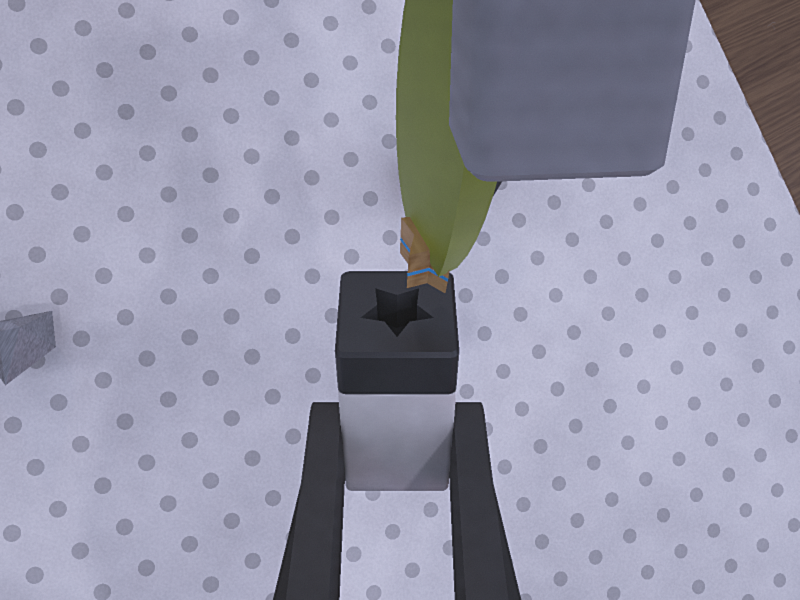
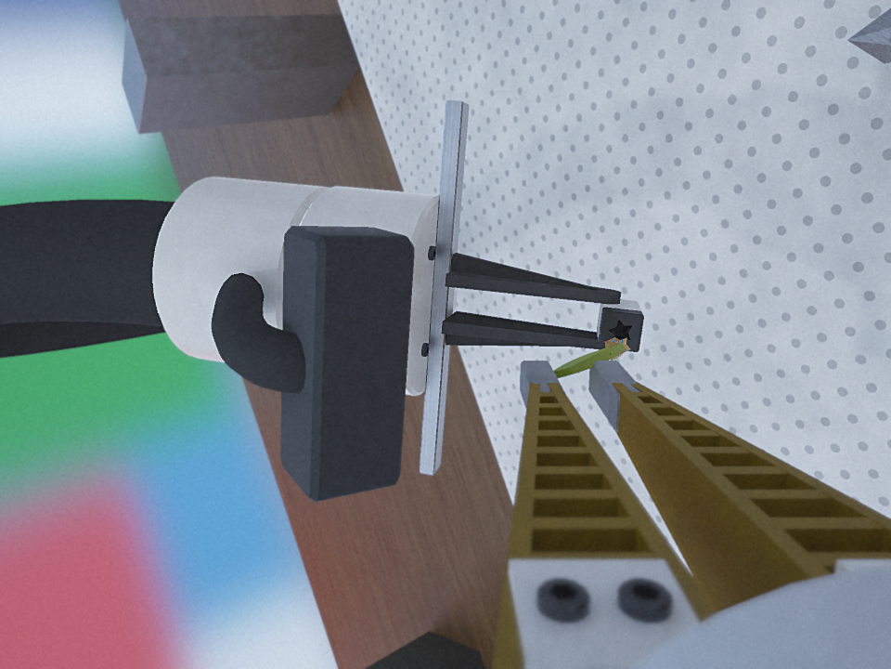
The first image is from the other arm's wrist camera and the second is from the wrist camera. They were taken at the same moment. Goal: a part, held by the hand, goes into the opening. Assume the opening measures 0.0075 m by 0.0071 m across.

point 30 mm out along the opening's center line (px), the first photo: [397, 28]
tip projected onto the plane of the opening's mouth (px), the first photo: [427, 307]
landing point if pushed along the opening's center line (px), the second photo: [620, 341]
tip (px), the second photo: [621, 345]
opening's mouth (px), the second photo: [621, 331]
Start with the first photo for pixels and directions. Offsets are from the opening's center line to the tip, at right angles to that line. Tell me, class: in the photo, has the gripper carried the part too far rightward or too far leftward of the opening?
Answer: It has carried it too far rightward.
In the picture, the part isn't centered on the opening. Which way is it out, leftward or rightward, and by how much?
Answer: Rightward, 3 mm
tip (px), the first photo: [429, 267]
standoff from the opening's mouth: 6 mm
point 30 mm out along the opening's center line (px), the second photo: [627, 356]
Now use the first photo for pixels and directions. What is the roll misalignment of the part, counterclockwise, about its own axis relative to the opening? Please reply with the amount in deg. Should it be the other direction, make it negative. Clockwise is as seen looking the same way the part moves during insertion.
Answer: +28
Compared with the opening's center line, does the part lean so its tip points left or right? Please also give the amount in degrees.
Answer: left, 1 degree
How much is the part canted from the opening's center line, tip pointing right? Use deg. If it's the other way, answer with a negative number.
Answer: -1
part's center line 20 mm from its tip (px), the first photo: [442, 160]
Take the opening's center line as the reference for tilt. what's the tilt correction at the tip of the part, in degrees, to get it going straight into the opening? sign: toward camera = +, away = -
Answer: +25°
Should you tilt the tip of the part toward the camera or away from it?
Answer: toward
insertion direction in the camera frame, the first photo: [0.00, 0.73, 0.69]
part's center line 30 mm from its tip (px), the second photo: [578, 365]
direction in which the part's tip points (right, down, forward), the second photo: [0.60, -0.17, 0.79]
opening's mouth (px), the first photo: [397, 309]
